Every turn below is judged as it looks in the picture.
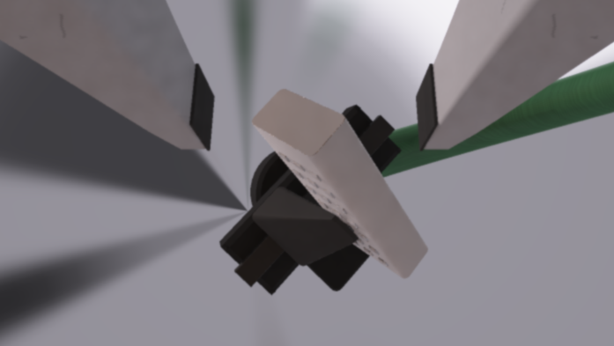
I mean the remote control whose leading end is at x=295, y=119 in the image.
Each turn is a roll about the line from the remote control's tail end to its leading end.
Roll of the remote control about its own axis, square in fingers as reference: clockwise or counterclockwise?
Counterclockwise
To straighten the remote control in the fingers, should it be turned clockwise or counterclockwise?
Clockwise
